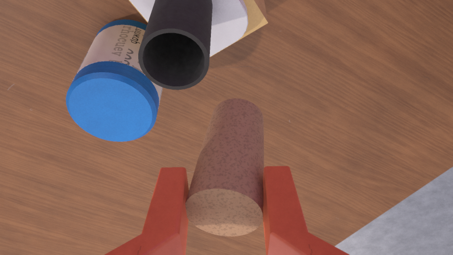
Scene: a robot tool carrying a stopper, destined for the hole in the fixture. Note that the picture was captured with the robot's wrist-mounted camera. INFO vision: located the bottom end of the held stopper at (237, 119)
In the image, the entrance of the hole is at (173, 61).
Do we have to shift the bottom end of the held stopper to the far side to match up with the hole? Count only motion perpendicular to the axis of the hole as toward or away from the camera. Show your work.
Leading end at (237, 119), hole at (173, 61)
Gap along the axis ≈ 11.2 mm
Pushed straight in, it lands at (236, 99)
Its miss has a component of 34.2 px to the far side
Scale that way ≈ 2.27 px/mm
Offset = 34.2 / 2.27 = 15.1 mm
Final answer: No
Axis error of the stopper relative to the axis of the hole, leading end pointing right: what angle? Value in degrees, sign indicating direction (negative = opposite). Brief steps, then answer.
Leading end at (237, 119)
30 mm back along its center line: (227, 183)
If it were straight, that would be at (240, 184)
The difference has a component of 12.1 px left
At about 3.33 px/mm, that's 12.1 / 3.33 = 3.6 mm
Its back end leans asin(3.6 / 30) = 7° that way, so its leading end points right
Final answer: +7
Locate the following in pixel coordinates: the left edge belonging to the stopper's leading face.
(212, 115)
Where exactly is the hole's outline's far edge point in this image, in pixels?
(174, 86)
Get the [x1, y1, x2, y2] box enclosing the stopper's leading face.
[212, 98, 263, 137]
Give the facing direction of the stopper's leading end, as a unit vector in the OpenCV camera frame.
[0.12, -0.67, 0.74]
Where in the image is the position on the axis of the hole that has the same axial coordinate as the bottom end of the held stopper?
(170, 79)
